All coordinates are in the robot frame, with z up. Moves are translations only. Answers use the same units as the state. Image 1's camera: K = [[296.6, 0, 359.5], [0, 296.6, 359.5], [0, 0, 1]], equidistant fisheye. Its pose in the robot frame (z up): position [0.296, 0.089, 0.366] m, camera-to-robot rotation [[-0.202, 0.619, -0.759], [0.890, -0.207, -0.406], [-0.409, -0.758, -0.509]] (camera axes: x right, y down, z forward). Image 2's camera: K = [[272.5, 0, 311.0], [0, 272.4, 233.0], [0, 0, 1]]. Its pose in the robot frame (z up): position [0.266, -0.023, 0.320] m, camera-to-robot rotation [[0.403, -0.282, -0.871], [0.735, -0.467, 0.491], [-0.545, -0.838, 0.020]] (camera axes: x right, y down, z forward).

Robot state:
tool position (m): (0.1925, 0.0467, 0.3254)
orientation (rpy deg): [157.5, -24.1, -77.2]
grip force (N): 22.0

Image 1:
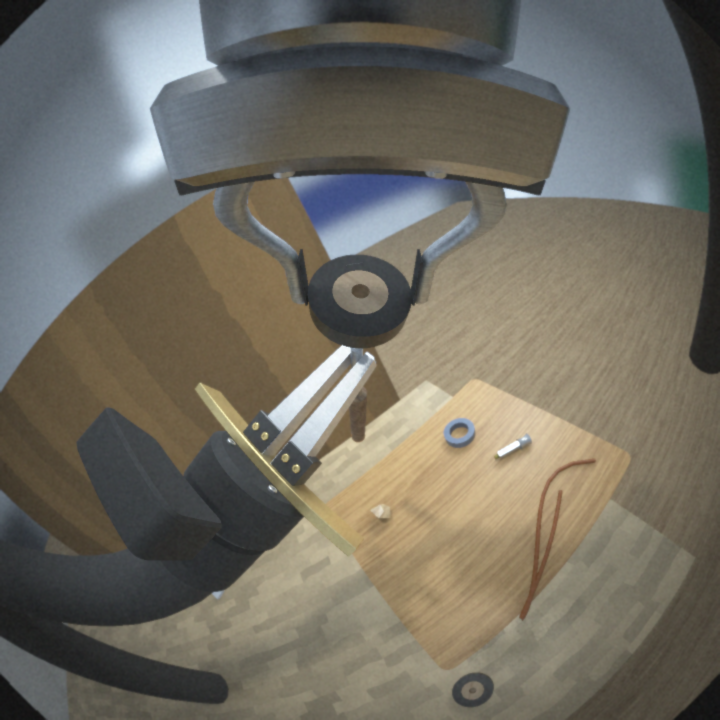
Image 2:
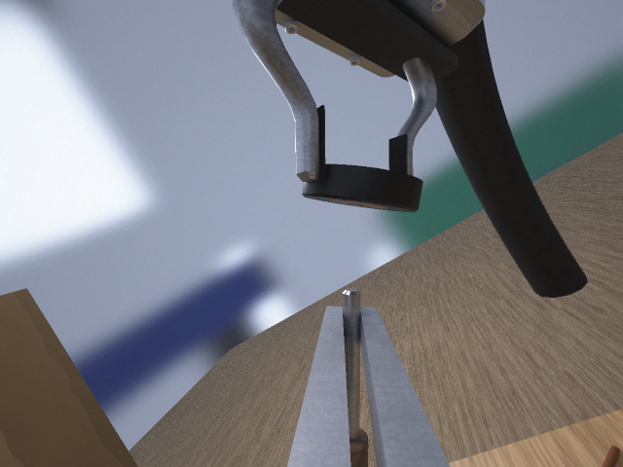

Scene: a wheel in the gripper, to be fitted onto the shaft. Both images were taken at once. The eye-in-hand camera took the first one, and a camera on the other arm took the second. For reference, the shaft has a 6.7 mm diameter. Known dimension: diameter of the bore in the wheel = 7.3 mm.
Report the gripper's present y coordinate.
0.0467
